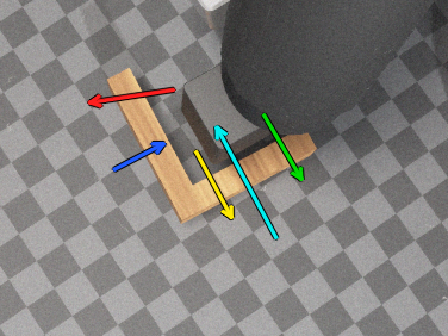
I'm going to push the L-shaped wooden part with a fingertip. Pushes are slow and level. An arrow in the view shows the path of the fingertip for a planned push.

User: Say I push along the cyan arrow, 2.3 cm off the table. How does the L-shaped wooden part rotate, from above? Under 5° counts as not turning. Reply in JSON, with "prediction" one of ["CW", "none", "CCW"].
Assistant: {"prediction": "CCW"}
